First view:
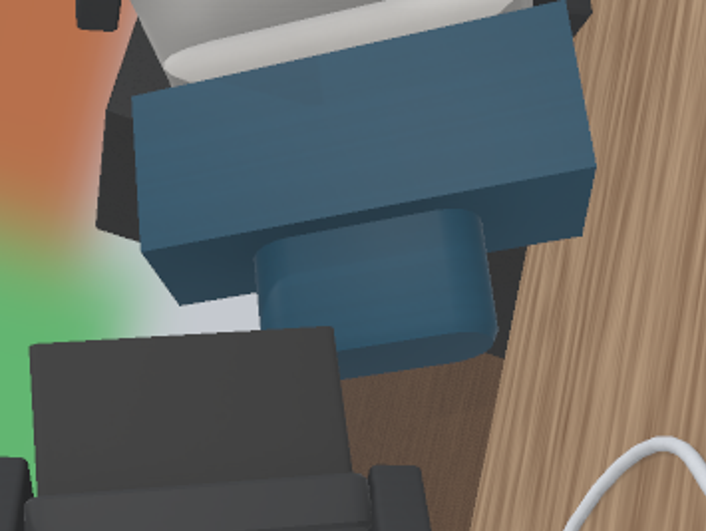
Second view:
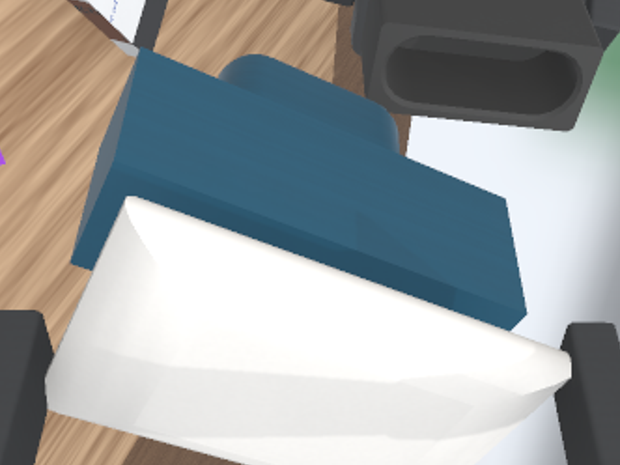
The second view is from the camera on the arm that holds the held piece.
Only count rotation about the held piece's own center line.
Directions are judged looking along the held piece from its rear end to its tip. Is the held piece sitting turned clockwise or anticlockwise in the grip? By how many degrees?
25.1° clockwise
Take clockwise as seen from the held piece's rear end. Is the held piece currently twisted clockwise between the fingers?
yes
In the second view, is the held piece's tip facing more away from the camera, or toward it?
away
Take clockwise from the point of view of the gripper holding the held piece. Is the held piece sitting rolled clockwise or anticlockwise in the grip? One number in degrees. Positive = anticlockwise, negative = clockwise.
-25.1
